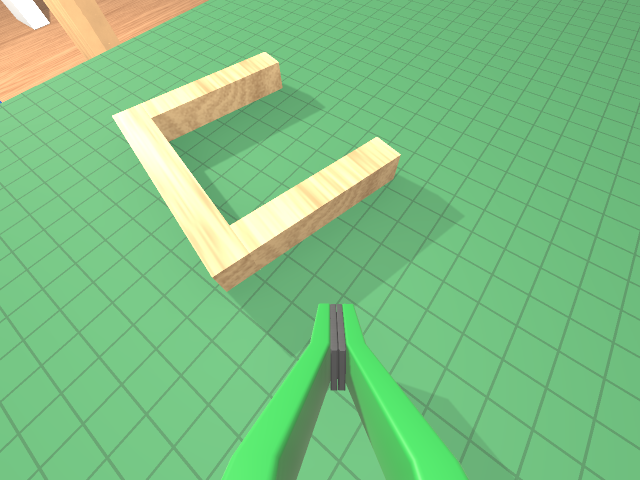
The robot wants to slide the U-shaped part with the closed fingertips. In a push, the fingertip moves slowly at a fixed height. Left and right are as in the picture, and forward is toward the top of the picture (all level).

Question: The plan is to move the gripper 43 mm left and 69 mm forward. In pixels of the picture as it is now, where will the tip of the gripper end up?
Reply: (256, 198)

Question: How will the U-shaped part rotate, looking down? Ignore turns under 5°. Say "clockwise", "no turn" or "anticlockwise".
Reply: no turn

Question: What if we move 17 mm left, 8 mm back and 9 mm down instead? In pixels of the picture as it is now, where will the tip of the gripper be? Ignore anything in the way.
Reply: (299, 343)
